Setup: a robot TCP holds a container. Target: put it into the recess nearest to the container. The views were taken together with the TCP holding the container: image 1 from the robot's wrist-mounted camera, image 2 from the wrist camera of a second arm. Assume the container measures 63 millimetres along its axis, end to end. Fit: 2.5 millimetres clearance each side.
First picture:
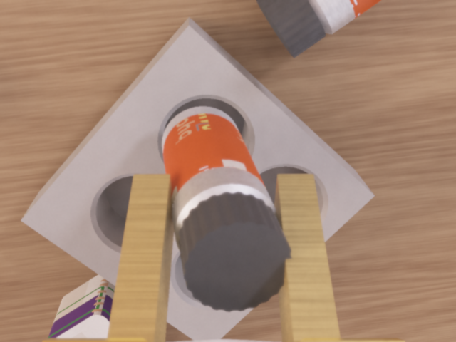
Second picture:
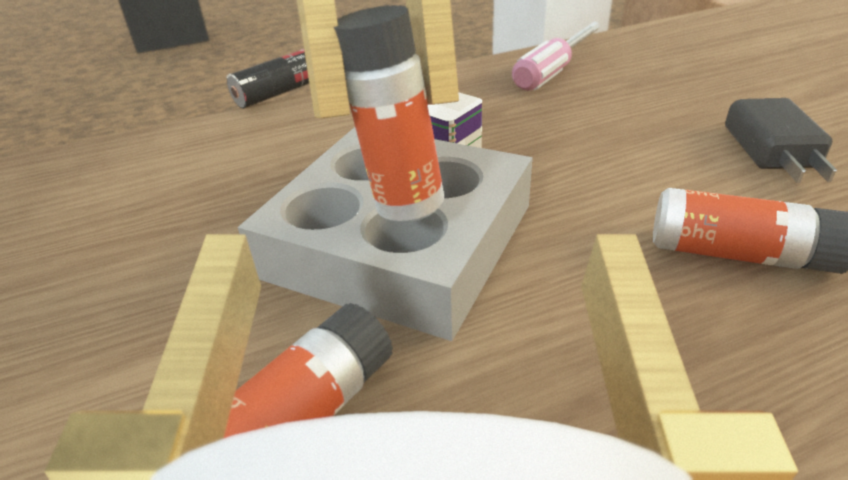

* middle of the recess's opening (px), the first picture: [206, 142]
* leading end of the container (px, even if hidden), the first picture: [200, 140]
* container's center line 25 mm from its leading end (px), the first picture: [212, 179]
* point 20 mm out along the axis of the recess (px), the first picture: [208, 164]
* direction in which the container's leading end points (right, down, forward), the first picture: [-0.16, -0.46, 0.87]
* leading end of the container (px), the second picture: [411, 206]
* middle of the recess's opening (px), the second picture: [404, 225]
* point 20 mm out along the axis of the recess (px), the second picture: [400, 177]
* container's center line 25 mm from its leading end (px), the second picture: [396, 140]
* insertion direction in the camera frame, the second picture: [0.05, 0.79, 0.61]
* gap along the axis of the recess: 10.1 mm
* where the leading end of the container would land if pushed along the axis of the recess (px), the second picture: [412, 230]
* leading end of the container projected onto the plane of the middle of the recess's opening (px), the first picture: [199, 130]
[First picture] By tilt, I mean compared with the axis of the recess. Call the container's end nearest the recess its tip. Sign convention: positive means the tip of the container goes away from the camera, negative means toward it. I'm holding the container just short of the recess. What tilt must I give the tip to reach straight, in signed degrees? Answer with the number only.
6
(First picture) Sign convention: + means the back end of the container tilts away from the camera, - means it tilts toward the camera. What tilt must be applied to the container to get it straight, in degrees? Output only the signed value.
-6
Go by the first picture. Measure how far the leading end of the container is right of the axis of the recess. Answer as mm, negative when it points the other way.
-1.9
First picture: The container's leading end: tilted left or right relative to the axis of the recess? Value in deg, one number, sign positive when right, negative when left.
-6
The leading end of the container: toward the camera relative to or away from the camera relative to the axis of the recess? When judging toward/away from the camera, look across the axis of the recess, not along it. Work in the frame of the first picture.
toward
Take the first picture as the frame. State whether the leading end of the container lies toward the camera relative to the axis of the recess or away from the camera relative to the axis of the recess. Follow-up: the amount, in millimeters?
toward, 4.1 mm
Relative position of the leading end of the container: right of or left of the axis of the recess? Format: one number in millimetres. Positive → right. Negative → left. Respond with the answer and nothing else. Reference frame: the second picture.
3.0
